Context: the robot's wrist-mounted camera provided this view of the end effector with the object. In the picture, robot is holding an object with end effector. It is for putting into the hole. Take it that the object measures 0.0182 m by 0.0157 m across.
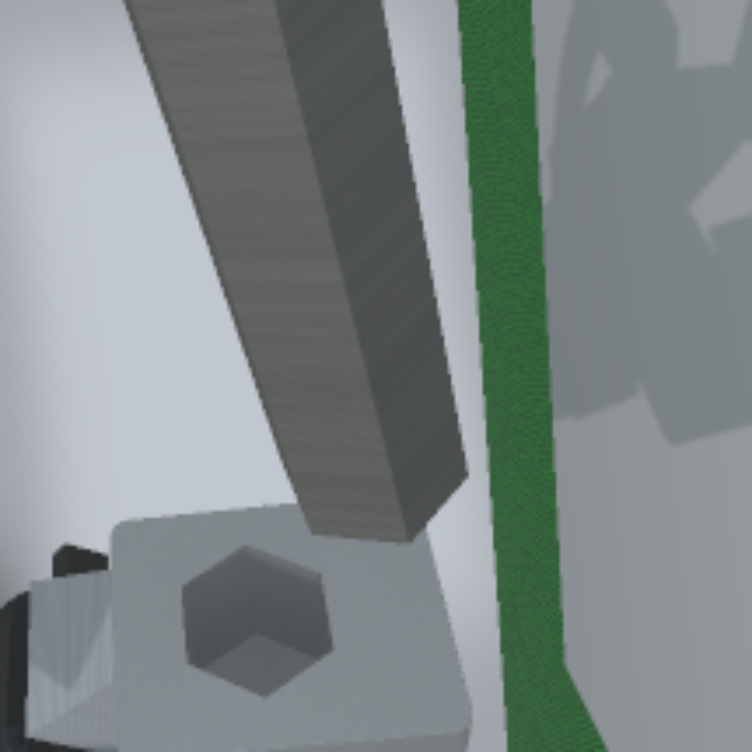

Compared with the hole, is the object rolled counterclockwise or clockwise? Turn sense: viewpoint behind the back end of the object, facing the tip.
counterclockwise
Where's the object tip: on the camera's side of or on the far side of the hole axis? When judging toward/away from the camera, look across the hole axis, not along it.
far side
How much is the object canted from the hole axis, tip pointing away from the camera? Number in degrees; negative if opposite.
-1
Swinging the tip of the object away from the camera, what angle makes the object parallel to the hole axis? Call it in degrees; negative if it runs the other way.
1
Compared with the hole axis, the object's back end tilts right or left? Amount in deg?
9° left
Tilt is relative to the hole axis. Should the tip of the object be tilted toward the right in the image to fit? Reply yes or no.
no
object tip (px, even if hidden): (374, 476)
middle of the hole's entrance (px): (255, 617)
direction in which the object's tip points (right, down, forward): [0.29, 0.73, 0.62]
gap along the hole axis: 25.8 mm
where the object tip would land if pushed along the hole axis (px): (371, 609)
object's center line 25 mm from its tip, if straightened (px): (378, 303)
